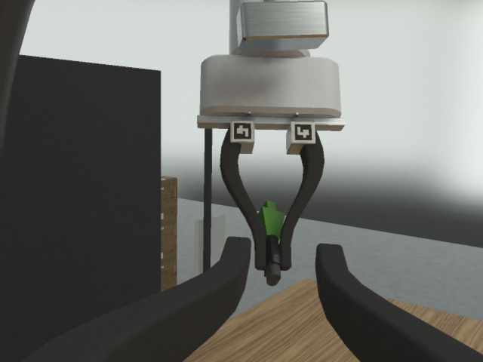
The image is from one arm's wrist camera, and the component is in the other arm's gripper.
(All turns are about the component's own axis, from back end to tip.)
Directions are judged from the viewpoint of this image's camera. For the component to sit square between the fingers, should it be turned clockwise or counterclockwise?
Counterclockwise

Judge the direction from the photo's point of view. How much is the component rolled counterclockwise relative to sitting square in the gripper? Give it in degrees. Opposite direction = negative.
-21

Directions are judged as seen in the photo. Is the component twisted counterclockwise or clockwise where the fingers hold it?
Clockwise

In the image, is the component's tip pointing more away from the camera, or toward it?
Toward
